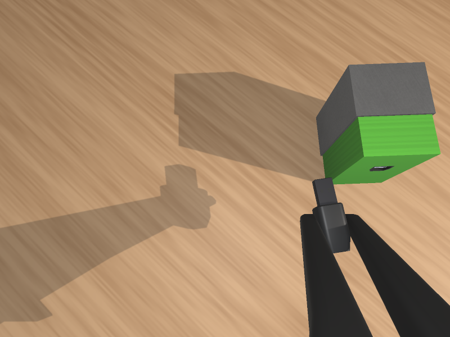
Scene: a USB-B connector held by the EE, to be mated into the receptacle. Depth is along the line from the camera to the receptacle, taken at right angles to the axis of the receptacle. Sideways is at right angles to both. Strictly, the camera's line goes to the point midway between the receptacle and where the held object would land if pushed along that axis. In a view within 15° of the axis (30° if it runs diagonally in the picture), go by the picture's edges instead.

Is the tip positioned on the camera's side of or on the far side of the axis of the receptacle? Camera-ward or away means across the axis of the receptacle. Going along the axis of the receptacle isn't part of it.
camera's side
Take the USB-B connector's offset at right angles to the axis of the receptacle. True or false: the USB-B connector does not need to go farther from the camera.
False
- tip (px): [320, 180]
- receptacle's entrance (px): [380, 168]
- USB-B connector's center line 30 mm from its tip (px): [335, 246]
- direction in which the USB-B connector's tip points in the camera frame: [-0.15, -0.95, 0.27]
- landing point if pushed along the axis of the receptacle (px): [319, 165]
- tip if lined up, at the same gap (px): [382, 182]
